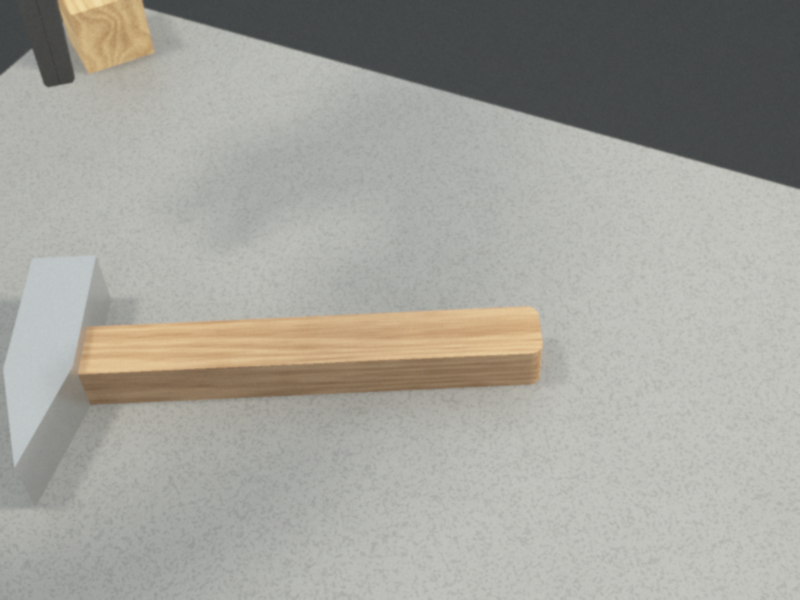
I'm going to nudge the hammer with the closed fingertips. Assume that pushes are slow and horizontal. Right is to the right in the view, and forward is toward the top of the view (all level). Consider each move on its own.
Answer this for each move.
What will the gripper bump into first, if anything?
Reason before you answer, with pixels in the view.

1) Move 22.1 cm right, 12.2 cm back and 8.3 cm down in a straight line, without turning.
Path of the gripper's tip: (60, 84) to (551, 391)
Height above the table: 11.4 cm to 3.0 cm
Nothing is in the way.
Answer: Nothing

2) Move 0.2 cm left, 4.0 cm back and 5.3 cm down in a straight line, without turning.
Path of the gripper's tip: (60, 84) to (69, 226)
Height above the table: 11.4 cm to 6.1 cm
Nothing is in the way.
Answer: Nothing
